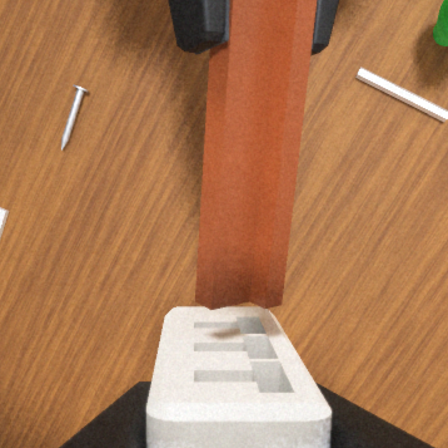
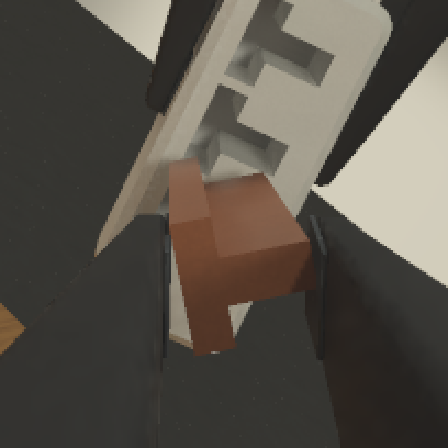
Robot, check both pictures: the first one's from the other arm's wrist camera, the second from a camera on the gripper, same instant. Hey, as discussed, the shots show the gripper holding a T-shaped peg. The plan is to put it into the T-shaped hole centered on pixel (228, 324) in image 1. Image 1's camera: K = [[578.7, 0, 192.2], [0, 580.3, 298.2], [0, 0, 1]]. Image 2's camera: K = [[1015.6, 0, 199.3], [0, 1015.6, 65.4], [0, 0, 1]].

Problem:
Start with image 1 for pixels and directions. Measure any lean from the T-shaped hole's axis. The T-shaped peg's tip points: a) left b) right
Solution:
a

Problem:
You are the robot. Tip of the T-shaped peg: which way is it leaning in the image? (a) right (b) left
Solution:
b

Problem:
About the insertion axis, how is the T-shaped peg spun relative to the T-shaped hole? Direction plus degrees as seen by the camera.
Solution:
CCW 36°

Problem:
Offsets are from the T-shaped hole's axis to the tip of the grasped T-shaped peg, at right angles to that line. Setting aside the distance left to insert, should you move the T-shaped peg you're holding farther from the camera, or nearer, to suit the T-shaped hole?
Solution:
Farther

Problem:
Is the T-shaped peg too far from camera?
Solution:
No

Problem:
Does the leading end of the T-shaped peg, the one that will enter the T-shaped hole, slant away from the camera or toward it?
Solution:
away

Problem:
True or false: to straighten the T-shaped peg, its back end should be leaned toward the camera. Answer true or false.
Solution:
false
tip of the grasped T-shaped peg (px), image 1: (231, 299)
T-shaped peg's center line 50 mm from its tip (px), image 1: (247, 99)
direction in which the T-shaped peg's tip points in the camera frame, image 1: [-0.05, 0.94, 0.35]
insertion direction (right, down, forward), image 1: [0.00, 0.98, 0.20]
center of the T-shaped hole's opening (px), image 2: (196, 230)
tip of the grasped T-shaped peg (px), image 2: (222, 196)
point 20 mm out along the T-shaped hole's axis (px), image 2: (197, 264)
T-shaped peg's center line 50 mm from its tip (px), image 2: (237, 245)
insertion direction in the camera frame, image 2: [-0.01, -0.19, 0.98]
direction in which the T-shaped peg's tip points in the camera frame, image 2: [-0.03, -0.03, 1.00]
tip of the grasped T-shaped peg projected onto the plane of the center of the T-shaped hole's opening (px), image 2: (220, 182)
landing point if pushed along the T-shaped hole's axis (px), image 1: (230, 336)

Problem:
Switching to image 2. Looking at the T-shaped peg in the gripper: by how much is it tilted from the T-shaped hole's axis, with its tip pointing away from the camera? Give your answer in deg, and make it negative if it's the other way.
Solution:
9

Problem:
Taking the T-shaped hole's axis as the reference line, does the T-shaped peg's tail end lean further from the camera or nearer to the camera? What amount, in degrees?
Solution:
nearer, 9°

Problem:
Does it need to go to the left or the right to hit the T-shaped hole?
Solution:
left

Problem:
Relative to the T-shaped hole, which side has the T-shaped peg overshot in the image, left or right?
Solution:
Right
